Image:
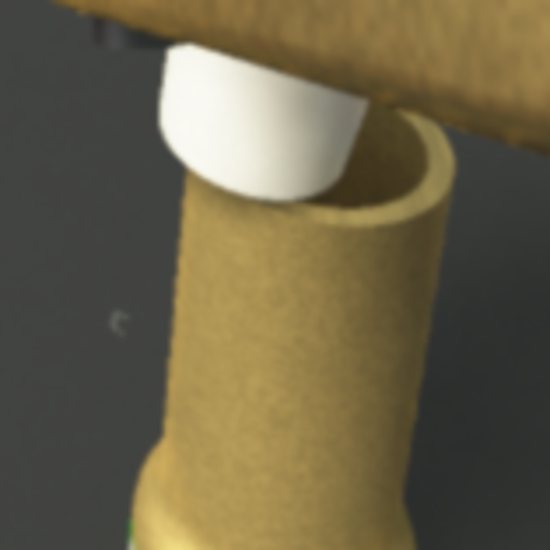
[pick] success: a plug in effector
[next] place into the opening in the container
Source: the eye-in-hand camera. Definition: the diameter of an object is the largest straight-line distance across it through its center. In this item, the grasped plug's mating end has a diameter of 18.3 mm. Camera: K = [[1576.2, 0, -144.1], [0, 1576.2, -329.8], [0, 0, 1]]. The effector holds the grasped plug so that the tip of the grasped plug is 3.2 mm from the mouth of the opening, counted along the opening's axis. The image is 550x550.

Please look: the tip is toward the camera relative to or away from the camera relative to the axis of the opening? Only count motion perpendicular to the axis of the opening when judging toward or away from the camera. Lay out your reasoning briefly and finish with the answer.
Tip at x=251, y=131, opening at x=320, y=139
Gap along the axis ≈ 3.2 mm
Pushed straight in, it lands at x=248, y=162
Its miss has a component of 35.9 px toward the camera
Scale that way ≈ 6.88 px/mm
Offset = 35.9 / 6.88 = 5.2 mm
=> toward

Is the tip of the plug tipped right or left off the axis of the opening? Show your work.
Tip at x=251, y=131
10 mm back along its center line: x=275, y=40
If it were straight, that would be at x=262, y=34
The difference has a component of 14.0 px right
At about 12.28 px/mm, that's 14.0 / 12.28 = 1.1 mm
Its rear end leans asin(1.1 / 10) = 6° that way, so its tip points left
=> left
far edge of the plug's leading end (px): x=260, y=76
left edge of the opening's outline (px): x=214, y=119
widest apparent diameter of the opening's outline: 219 px
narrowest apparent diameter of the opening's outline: 124 px
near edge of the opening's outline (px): x=314, y=205
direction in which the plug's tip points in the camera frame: [-0.09, 0.90, 0.43]
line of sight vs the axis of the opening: 54°
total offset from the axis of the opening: 7.8 mm
